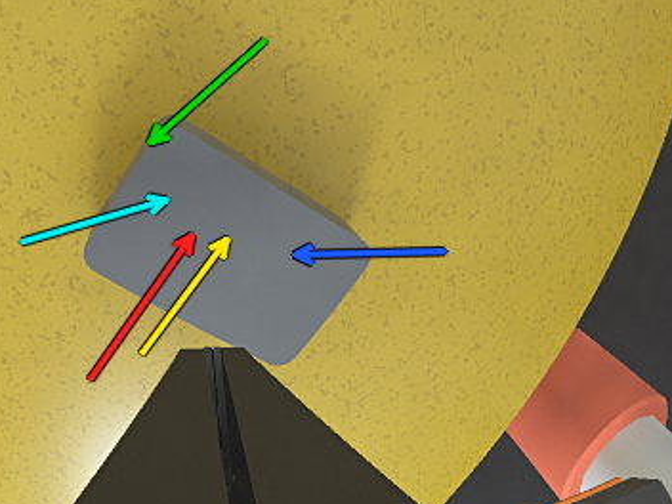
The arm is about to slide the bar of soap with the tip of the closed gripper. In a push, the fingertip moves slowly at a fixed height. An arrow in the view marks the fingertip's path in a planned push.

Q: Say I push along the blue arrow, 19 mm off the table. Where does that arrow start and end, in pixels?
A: From (443, 251) to (295, 254)

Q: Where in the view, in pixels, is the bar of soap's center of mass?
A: (227, 244)

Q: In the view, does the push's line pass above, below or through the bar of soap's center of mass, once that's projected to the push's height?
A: Through it

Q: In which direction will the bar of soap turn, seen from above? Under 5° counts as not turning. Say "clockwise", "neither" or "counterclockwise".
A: neither
